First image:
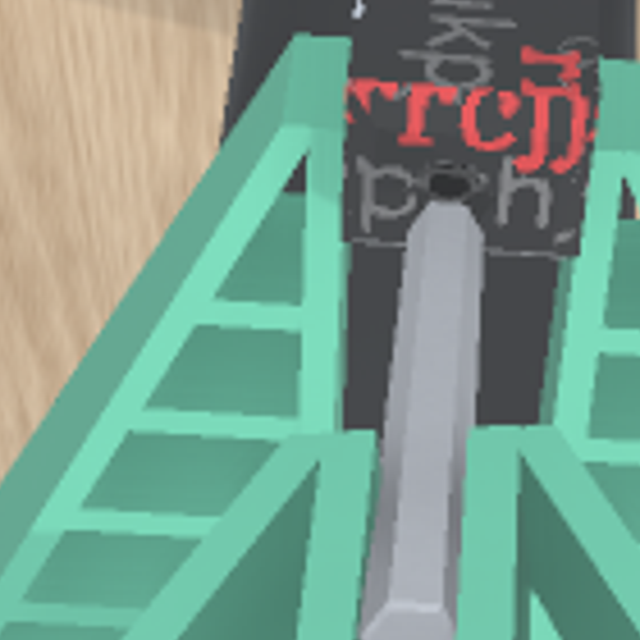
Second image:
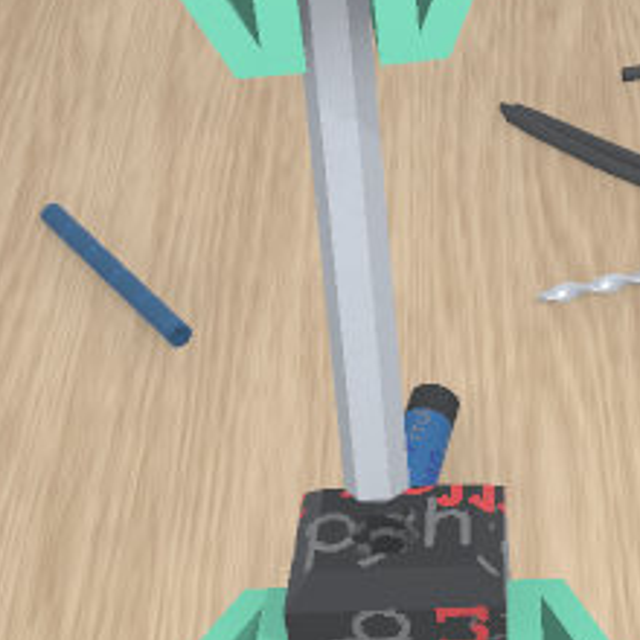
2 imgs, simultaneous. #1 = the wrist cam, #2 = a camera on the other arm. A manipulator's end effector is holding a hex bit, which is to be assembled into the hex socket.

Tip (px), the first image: x=446, y=231
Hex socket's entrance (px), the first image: x=449, y=195
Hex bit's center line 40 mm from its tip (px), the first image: x=416, y=588
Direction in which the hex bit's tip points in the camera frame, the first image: [-0.03, -0.39, 0.92]
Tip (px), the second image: x=377, y=492
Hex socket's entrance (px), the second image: x=382, y=529
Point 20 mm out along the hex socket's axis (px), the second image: x=352, y=288
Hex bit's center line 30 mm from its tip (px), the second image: x=336, y=45
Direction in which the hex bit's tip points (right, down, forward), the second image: [0.05, 0.93, 0.36]
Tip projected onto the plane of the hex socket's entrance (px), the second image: x=382, y=529
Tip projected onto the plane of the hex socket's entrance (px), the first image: x=448, y=195
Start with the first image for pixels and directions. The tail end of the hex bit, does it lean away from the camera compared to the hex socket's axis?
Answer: No
